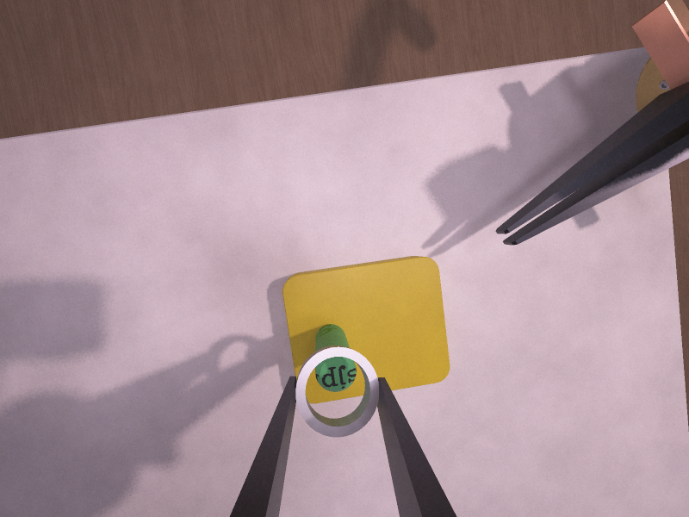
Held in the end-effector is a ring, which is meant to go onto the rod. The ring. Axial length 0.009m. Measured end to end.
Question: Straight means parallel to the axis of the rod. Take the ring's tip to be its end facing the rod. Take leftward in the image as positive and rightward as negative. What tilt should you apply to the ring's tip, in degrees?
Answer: -5°

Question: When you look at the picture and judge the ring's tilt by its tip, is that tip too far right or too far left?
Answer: The tip is too far left.

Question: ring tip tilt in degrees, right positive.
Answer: -5

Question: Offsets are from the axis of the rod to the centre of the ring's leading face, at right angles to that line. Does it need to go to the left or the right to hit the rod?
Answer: right

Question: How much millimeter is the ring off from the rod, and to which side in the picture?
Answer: 1.1 mm to the left

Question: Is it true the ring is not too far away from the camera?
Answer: Yes

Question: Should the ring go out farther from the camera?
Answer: Yes

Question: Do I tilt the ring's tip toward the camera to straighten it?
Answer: Yes.

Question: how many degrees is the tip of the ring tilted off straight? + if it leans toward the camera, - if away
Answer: -15°
